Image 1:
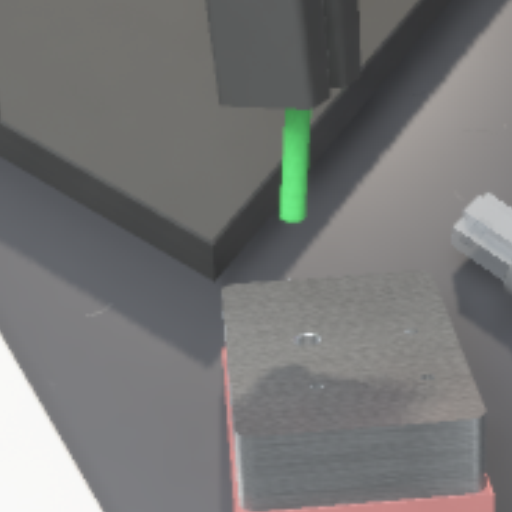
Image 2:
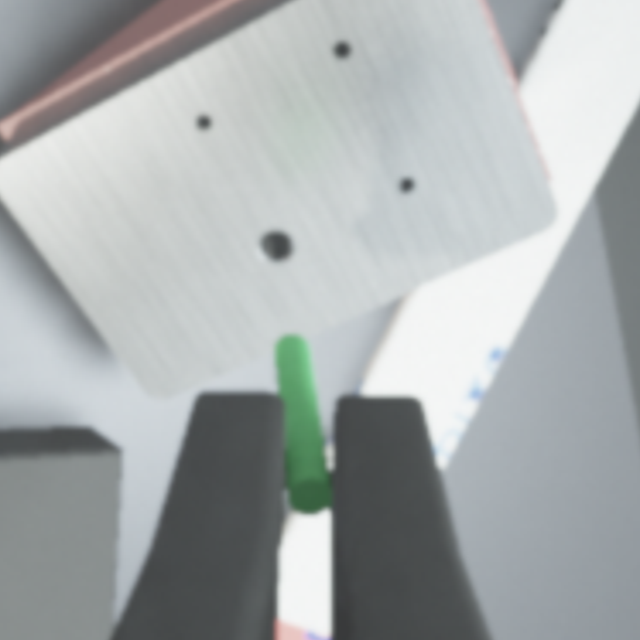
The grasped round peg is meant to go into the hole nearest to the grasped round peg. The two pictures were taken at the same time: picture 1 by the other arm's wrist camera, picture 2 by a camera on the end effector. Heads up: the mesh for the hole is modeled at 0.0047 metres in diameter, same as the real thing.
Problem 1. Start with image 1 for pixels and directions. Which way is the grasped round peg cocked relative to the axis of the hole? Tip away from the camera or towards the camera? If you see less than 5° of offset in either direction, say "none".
away
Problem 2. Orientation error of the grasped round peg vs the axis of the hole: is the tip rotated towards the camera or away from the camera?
away
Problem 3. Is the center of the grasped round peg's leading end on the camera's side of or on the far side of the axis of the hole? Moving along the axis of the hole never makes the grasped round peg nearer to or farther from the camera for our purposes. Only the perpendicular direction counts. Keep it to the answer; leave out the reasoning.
camera's side
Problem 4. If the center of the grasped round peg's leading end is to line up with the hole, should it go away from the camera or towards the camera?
away
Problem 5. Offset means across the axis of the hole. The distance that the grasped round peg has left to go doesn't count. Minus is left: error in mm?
-2 mm
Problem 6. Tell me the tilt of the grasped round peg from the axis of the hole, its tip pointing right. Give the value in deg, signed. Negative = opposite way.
-5
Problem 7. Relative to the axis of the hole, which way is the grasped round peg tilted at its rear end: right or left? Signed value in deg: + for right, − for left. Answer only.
5
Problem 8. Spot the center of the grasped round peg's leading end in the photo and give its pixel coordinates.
(292, 216)
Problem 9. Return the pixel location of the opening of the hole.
(307, 339)
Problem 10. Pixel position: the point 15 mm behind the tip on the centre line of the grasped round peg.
(296, 138)
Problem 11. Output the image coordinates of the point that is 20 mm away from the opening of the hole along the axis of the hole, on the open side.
(302, 237)
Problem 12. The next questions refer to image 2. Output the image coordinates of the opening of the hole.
(276, 247)
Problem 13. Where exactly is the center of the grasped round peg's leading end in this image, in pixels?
(291, 350)
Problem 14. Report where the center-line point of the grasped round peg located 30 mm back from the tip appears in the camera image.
(308, 480)
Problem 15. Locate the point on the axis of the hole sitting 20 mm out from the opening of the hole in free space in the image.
(273, 324)
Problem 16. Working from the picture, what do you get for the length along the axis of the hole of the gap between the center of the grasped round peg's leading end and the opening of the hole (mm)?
25 mm
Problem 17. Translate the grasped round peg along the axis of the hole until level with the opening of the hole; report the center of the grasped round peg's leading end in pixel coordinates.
(292, 251)
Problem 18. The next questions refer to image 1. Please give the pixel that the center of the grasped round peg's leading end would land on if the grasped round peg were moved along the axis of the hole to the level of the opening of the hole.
(298, 344)
